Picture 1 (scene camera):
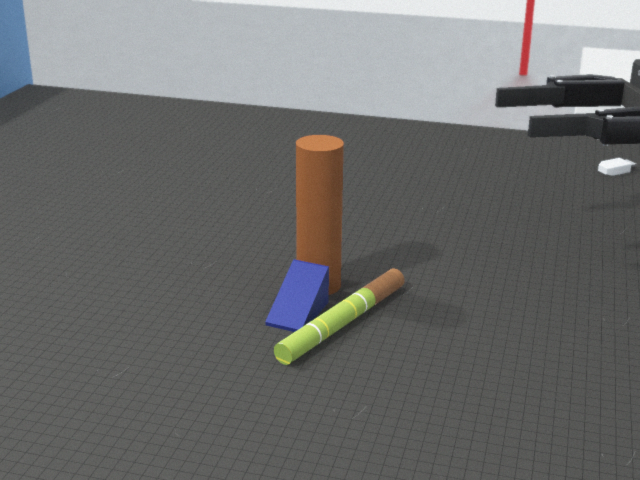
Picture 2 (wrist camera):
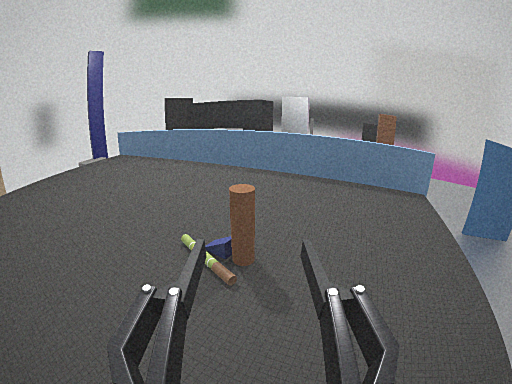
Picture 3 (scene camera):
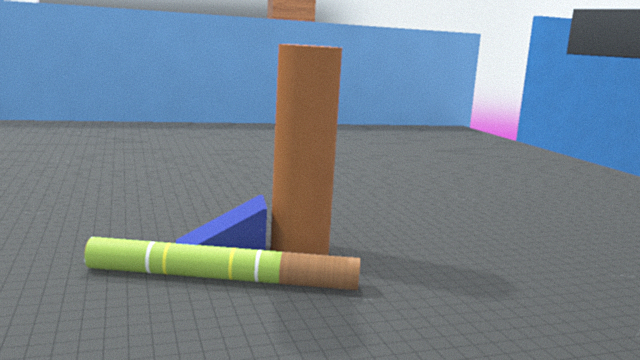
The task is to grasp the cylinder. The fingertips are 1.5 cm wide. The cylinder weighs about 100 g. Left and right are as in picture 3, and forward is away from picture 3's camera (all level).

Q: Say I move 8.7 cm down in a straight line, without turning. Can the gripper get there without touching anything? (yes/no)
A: yes
